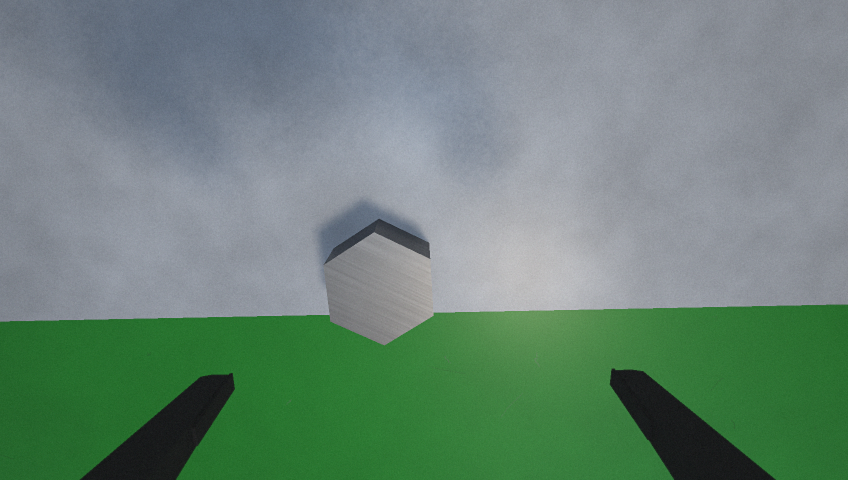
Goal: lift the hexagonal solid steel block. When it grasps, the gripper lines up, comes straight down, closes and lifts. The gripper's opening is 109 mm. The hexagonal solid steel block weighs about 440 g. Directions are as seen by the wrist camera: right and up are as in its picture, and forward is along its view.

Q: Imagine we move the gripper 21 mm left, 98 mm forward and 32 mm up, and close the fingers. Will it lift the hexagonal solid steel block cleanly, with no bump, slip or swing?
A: Yes.

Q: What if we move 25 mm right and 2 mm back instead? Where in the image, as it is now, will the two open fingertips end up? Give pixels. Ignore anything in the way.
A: (317, 384) and (699, 380)

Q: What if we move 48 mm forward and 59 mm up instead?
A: (283, 192) and (561, 189)

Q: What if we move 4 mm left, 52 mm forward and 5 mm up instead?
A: (277, 329) and (549, 325)

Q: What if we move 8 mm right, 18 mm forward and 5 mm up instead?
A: (282, 349) and (614, 345)

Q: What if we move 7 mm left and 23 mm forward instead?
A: (240, 360) and (563, 356)

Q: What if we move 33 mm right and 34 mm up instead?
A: (346, 262) and (722, 258)
